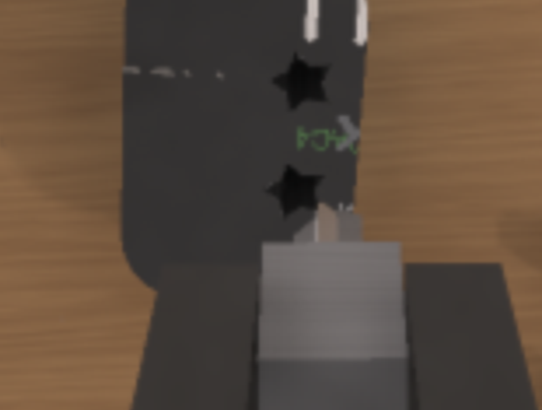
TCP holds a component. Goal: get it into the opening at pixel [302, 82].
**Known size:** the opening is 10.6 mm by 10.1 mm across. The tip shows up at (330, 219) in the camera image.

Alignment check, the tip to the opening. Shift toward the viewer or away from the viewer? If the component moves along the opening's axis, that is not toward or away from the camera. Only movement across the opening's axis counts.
toward

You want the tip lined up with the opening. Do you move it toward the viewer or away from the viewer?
toward

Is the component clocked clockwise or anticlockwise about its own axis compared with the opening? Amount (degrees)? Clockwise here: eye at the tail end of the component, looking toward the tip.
anticlockwise, 4°
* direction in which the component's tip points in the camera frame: [0.02, -0.34, 0.94]
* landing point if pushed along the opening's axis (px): (329, 136)
